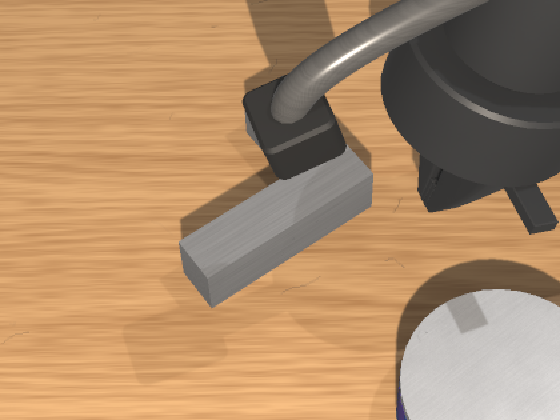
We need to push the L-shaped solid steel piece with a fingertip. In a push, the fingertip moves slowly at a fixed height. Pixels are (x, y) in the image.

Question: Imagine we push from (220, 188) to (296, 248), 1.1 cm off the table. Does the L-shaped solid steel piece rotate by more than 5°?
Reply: Yes.
